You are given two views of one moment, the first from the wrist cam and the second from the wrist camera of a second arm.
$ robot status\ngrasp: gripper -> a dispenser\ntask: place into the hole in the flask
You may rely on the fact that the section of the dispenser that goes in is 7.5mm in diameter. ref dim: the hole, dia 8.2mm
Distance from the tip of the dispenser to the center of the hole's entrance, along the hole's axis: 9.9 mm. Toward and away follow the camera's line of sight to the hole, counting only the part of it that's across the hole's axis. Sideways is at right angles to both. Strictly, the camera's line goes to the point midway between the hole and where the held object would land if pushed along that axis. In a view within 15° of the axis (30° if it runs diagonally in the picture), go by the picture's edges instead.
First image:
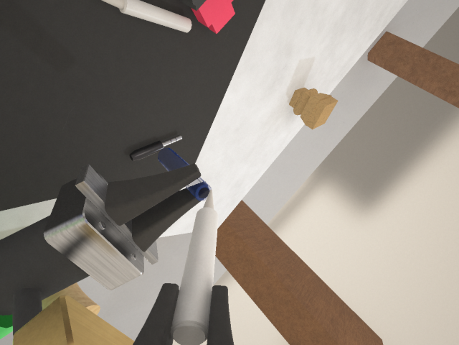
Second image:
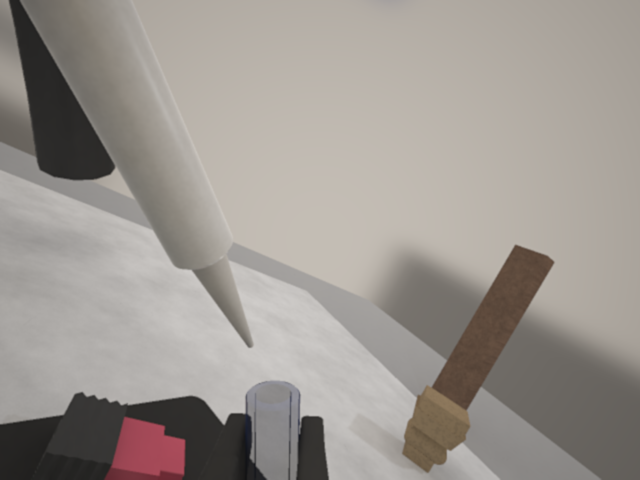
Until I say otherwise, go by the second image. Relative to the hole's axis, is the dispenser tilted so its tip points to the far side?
yes
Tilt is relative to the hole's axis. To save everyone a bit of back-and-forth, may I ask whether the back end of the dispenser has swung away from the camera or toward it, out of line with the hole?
Toward
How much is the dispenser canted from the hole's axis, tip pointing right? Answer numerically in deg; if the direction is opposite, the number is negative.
17
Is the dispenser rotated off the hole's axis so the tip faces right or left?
right
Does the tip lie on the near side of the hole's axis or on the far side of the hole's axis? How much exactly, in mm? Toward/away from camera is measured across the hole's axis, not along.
far side, 3.9 mm
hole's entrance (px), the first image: [203, 192]
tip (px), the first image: [211, 190]
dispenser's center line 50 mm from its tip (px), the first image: [203, 243]
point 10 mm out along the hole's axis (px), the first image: [210, 199]
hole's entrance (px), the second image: [273, 393]
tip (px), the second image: [250, 345]
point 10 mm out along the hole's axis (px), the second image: [273, 351]
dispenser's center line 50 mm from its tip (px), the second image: [148, 140]
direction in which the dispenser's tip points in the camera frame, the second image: [0.20, 0.79, 0.57]
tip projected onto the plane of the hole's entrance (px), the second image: [250, 385]
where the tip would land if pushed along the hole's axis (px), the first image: [204, 184]
